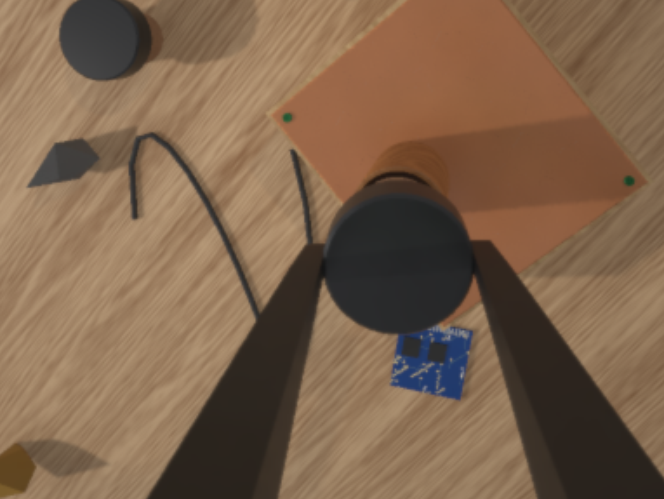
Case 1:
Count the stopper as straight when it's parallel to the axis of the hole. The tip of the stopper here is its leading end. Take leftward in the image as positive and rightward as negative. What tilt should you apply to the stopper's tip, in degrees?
-8°

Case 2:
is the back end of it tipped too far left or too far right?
right

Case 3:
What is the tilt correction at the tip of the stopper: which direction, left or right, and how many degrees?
Right, 8°

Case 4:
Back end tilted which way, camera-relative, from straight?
Away from the camera.

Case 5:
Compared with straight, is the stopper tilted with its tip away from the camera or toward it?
It's tilted with its tip toward the camera.
